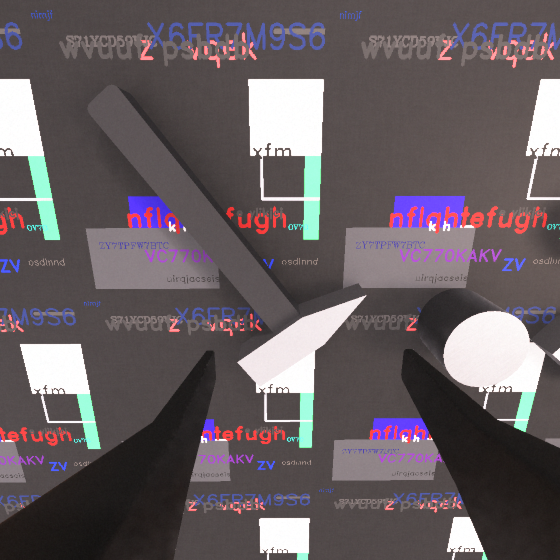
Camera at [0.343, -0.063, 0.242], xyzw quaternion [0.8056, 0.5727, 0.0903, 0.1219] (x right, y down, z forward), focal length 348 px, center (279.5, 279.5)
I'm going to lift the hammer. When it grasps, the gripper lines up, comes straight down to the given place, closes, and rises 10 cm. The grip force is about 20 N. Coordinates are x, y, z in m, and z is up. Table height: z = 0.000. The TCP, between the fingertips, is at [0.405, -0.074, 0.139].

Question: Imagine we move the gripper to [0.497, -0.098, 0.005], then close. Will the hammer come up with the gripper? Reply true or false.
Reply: false

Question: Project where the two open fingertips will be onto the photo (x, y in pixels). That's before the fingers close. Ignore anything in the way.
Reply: [261, 380] and [341, 379]

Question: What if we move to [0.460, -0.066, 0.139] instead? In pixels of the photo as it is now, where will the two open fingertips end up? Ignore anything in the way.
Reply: [288, 478] and [454, 476]

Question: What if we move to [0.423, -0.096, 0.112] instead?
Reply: [194, 379] and [341, 378]
